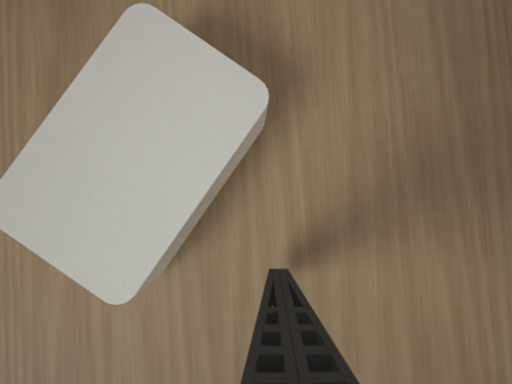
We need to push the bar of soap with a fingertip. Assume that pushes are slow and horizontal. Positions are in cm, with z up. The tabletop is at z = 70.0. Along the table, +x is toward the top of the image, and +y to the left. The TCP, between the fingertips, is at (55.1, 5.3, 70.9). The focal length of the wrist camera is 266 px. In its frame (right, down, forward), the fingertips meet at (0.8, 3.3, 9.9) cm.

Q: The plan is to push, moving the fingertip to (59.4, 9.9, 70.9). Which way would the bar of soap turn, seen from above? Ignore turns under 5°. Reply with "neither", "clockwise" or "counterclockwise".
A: neither

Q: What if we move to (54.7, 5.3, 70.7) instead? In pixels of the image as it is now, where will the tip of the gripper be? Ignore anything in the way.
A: (277, 287)

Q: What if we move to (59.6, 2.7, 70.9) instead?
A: (346, 158)
